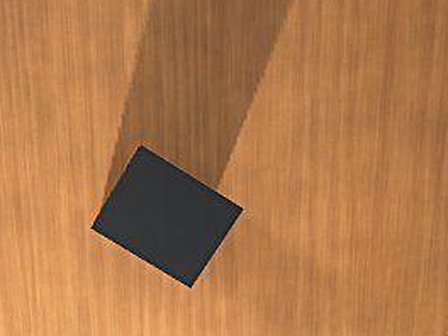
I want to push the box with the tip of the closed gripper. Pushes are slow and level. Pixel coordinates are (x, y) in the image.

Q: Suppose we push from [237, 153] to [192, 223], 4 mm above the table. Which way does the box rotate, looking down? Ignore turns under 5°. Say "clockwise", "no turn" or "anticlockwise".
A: clockwise
